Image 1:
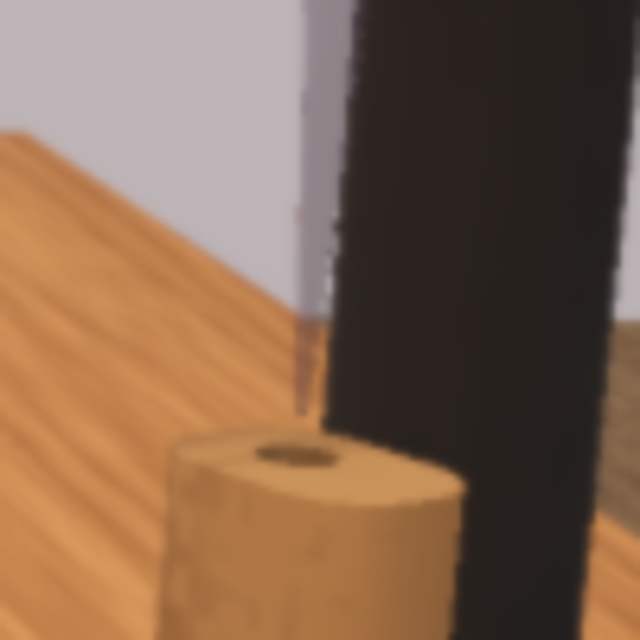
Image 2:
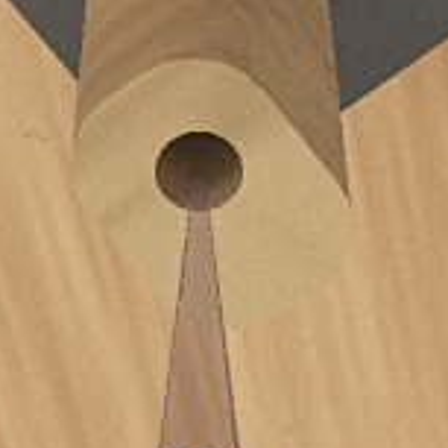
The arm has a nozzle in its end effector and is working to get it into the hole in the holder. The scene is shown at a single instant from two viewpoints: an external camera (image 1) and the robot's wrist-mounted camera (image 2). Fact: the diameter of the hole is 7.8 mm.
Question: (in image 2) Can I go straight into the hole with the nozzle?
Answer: Yes. It's lined up and straight, so push it straight in.
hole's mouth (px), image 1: (297, 456)
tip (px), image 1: (300, 412)
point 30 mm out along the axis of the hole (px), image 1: (326, 125)
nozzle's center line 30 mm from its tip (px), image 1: (329, 82)
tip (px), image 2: (199, 187)
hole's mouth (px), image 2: (199, 171)
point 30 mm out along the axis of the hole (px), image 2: (199, 351)
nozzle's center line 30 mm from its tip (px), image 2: (199, 372)
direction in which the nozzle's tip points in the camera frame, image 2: [0.00, -0.64, 0.77]
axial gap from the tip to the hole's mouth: 0.0038 m
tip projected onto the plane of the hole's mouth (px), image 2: (199, 166)
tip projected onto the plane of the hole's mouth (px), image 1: (296, 454)
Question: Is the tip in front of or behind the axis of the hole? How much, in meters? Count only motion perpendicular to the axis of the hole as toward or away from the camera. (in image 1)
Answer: behind, 0.0005 m
